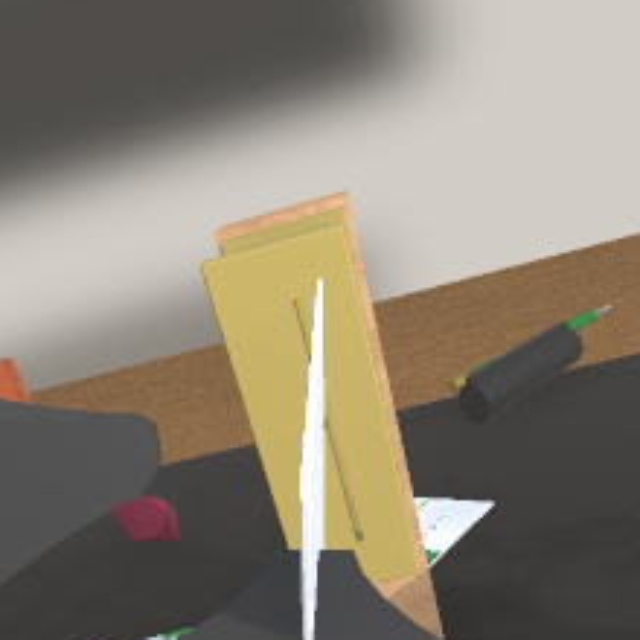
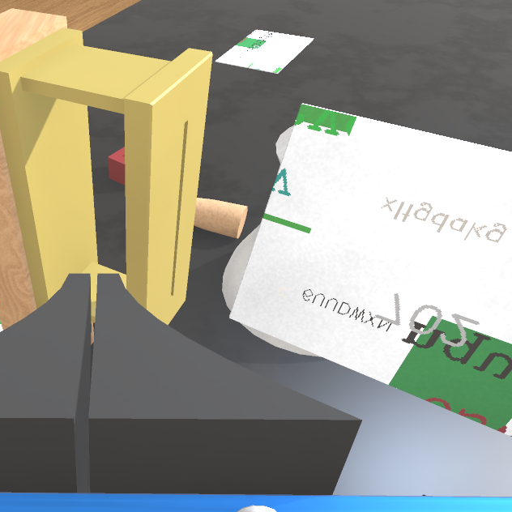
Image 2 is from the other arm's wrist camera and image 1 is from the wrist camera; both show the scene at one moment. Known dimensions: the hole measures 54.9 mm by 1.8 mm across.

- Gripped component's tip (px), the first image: [321, 430]
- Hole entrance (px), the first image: [331, 429]
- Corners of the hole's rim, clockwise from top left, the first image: [293, 302], [302, 300], [363, 538], [356, 540]
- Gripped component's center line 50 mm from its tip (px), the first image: [316, 563]
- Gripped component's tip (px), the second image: [260, 224]
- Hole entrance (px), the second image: [178, 223]
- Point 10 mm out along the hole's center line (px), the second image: [214, 234]
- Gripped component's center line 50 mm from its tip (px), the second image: [506, 307]
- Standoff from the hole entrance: 20.7 mm
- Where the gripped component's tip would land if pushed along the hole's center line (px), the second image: [179, 200]
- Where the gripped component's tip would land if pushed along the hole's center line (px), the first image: [323, 398]

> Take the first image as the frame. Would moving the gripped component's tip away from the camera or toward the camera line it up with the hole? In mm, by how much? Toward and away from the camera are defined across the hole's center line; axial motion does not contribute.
Away, 6.6 mm

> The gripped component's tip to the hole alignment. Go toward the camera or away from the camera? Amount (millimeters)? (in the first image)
Away, 6.6 mm

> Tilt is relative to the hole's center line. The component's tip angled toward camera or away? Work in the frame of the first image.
toward

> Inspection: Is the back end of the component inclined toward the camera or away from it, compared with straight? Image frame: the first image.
The back end is inclined 2° away from the camera.

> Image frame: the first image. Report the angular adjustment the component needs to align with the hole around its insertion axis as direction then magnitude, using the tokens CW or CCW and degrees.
CCW 14

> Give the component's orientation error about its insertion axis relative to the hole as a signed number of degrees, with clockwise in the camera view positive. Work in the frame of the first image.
14°

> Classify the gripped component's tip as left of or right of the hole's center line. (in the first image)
Left
